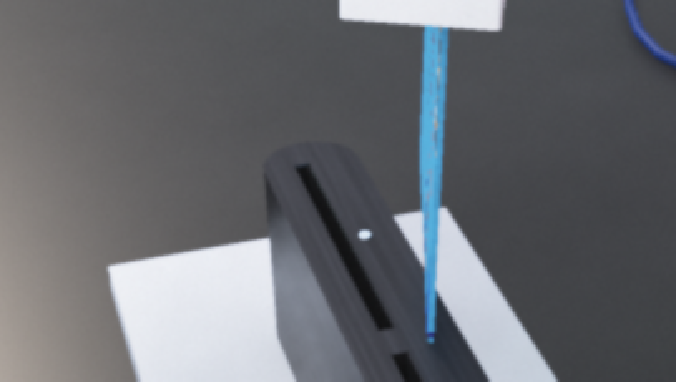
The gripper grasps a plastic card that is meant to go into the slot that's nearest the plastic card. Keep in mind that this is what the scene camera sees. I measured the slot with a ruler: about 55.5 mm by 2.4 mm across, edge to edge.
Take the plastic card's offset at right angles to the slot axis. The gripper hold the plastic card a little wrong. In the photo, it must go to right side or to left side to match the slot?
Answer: Left side

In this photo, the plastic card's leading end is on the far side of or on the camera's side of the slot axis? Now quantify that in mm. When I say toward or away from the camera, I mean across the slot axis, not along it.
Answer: Camera's side, 4.6 mm

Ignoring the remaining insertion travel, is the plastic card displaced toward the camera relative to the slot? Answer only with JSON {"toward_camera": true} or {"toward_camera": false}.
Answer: {"toward_camera": true}

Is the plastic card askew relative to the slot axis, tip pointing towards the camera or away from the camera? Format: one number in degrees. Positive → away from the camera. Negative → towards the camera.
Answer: 3

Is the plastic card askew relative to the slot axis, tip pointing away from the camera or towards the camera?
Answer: Away

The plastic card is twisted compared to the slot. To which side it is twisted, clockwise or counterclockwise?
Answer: Clockwise

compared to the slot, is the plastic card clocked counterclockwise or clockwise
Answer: clockwise
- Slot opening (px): [340, 240]
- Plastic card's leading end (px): [426, 242]
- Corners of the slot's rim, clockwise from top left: [295, 166], [308, 164], [393, 326], [379, 329]
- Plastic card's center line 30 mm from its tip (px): [432, 85]
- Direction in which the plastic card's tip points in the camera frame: [0.00, 0.89, 0.45]
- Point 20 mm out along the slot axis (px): [334, 135]
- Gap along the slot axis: 1.7 mm
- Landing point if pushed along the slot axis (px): [426, 251]
